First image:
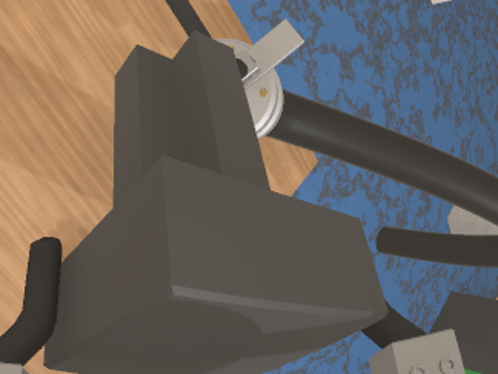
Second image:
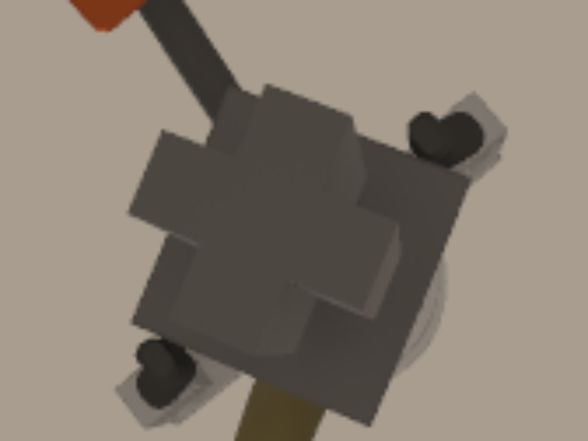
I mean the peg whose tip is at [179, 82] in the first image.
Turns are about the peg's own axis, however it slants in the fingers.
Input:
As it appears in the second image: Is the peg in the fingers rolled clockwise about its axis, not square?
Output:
No
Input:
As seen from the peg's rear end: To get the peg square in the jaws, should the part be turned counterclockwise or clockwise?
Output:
Counterclockwise
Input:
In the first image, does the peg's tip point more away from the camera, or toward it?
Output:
Away
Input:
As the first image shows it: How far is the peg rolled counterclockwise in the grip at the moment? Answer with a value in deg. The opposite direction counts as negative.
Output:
-28
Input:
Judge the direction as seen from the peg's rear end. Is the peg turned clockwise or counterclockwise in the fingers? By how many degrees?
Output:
Clockwise, 28°
